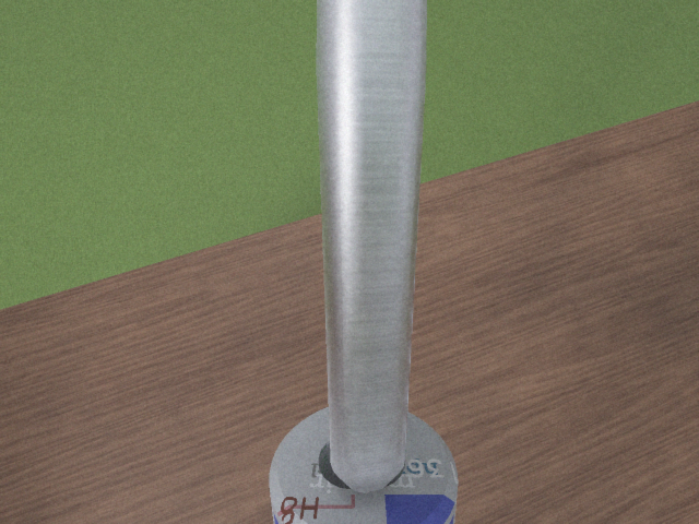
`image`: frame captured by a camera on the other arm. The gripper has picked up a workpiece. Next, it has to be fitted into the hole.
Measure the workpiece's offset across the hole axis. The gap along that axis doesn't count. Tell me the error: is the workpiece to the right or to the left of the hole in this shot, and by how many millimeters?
To the right, 1.0 millimeters
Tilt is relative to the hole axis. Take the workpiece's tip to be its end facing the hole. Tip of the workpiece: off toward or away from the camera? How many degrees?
Away, 2°
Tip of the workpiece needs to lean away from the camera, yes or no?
No
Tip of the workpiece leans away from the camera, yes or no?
Yes
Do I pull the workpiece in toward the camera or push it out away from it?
Push it out away from the camera, 5.7 mm.
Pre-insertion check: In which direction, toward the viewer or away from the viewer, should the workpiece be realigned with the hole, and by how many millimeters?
Away from the viewer, 5.7 mm
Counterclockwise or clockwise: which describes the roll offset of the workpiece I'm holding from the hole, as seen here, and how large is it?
Counterclockwise, 11°.
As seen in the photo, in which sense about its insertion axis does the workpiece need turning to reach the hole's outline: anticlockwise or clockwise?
clockwise
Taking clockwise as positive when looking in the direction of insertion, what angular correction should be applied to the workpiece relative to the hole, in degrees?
11°
